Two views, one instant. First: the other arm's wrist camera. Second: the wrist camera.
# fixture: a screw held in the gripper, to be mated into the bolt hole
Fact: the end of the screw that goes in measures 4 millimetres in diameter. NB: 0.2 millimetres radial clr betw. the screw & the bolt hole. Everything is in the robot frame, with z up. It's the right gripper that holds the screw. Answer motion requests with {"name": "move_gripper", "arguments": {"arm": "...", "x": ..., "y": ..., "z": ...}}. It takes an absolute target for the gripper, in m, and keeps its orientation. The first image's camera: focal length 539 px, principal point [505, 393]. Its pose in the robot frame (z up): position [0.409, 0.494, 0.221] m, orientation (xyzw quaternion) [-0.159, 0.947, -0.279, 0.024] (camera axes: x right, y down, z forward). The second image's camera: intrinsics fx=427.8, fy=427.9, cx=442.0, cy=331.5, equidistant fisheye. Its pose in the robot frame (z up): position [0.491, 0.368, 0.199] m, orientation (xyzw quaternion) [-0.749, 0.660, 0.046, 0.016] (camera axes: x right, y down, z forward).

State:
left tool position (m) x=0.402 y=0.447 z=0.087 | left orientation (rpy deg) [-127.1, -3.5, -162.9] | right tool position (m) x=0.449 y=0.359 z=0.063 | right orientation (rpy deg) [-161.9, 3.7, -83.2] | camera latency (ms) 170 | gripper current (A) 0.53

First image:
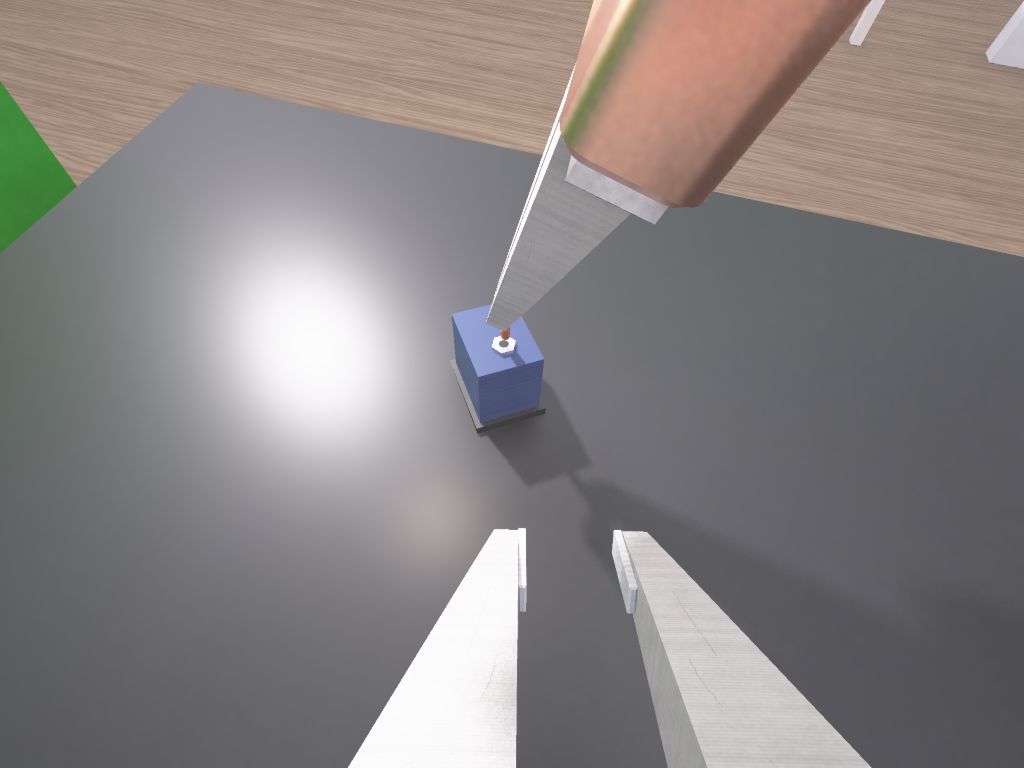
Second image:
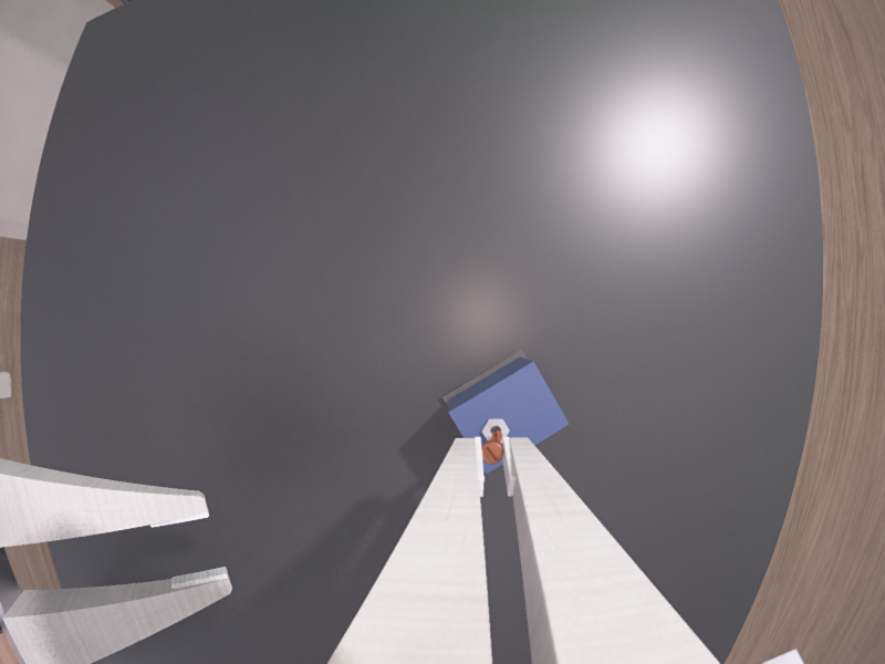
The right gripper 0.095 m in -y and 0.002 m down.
{"name": "move_gripper", "arguments": {"arm": "right", "x": 0.449, "y": 0.264, "z": 0.061}}
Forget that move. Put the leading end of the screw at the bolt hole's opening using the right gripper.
{"name": "move_gripper", "arguments": {"arm": "right", "x": 0.449, "y": 0.360, "z": 0.058}}
